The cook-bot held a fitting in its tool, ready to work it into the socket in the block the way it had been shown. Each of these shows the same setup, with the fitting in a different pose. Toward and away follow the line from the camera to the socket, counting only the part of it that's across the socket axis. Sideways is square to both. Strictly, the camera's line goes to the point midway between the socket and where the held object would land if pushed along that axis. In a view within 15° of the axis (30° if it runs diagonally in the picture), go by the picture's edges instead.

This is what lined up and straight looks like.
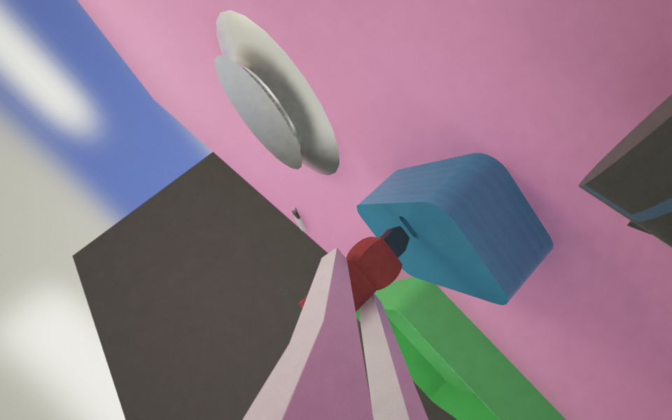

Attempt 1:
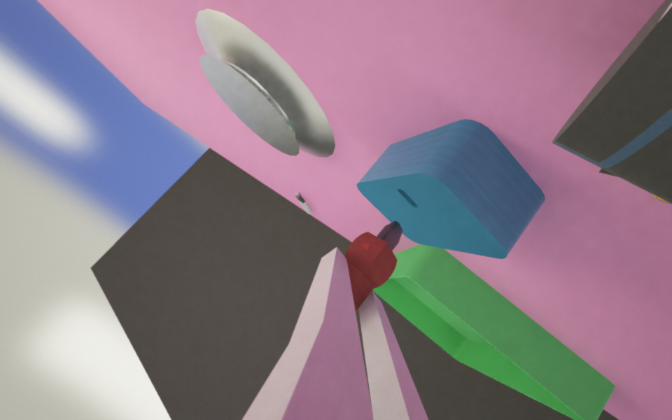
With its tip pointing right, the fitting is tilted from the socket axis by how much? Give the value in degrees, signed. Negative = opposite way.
+0.9

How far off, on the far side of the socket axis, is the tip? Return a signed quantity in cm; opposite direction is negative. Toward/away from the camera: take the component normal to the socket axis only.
-0.6

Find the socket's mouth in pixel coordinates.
(408, 198)

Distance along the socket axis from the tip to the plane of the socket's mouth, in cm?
1.4 cm

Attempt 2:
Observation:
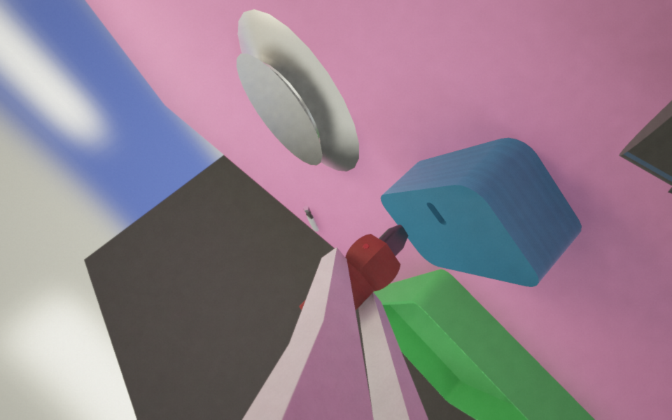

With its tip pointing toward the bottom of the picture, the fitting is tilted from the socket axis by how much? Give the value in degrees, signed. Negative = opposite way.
-1.2

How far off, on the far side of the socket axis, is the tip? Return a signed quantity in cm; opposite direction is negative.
-0.3

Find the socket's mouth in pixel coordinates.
(436, 213)

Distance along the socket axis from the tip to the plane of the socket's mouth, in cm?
1.6 cm

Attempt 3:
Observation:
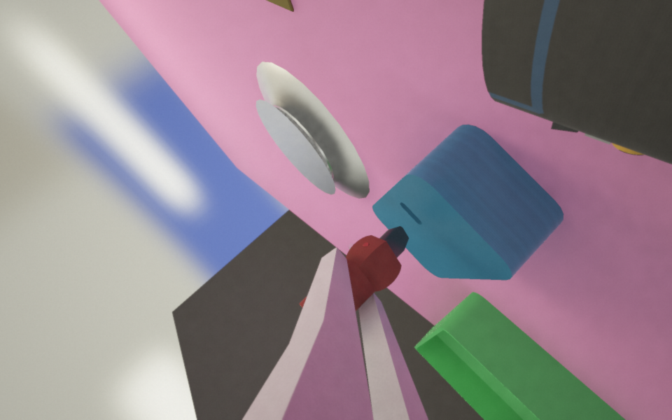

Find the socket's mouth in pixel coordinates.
(410, 213)

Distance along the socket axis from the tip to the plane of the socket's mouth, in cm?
0.7 cm

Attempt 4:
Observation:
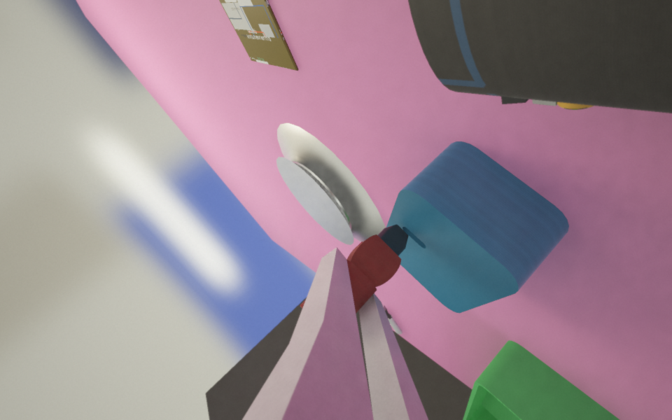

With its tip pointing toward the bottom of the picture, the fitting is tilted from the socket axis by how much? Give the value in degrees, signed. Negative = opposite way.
-2.3

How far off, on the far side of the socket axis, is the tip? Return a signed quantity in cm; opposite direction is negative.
0.0

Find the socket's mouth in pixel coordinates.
(414, 237)

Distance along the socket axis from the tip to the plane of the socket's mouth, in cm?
0.1 cm

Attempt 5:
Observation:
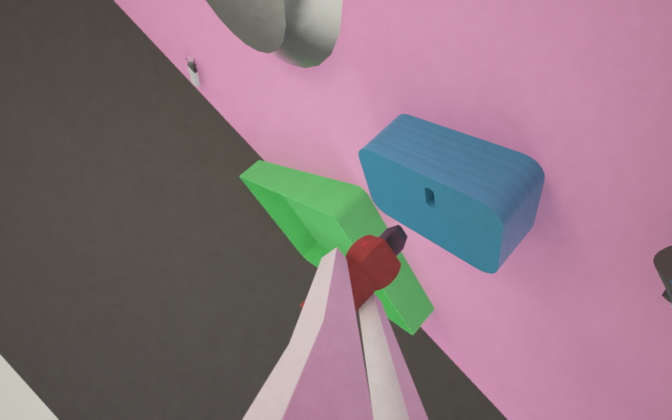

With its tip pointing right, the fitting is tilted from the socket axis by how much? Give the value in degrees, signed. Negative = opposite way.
0.0

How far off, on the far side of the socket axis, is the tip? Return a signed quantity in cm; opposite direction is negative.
+0.1

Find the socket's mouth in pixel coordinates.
(430, 198)

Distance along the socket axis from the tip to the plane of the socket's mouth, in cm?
1.8 cm
